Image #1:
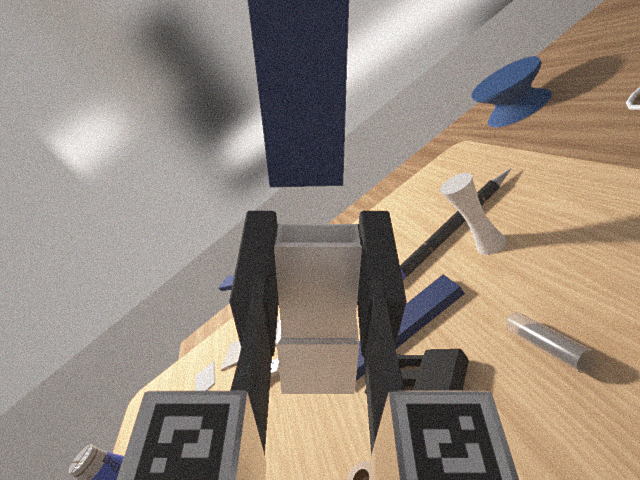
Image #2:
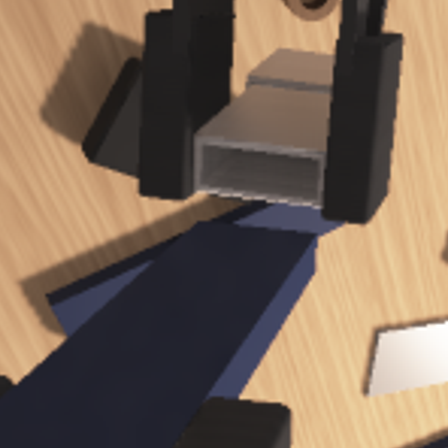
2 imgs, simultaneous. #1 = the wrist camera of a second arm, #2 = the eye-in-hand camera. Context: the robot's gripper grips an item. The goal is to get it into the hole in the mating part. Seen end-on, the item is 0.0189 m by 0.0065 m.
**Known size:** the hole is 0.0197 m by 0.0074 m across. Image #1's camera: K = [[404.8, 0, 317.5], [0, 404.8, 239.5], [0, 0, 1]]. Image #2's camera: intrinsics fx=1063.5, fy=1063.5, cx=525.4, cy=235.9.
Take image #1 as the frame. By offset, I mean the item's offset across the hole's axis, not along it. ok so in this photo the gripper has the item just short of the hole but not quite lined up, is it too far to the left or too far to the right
too far to the left

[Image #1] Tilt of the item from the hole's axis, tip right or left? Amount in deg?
1 degree right

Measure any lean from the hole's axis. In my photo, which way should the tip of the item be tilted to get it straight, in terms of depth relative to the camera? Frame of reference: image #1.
Toward the camera

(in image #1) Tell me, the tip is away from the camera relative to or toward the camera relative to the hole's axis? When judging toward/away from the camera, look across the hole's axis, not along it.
away

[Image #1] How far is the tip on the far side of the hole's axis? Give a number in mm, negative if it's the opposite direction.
8

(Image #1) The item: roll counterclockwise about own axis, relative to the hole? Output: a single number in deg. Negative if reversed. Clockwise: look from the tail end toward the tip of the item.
1

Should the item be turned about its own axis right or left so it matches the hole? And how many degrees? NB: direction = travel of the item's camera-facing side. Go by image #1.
1 degree left
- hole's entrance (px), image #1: [317, 233]
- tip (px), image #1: [306, 179]
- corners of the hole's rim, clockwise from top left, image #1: [281, 225], [354, 225], [356, 242], [279, 242]
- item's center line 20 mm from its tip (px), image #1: [303, 106]
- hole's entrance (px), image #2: [259, 172]
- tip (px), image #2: [257, 246]
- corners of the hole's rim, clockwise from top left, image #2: [200, 143], [319, 159], [317, 200], [200, 185]
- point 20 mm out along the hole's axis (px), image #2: [224, 213]
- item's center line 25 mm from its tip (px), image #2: [213, 298]
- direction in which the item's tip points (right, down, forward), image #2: [0.00, -0.28, 0.96]
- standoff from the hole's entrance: 11 mm
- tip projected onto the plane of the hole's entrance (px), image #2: [275, 220]
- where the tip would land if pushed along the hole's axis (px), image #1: [307, 216]

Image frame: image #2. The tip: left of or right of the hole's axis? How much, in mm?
2 mm right

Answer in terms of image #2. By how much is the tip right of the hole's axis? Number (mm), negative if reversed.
2
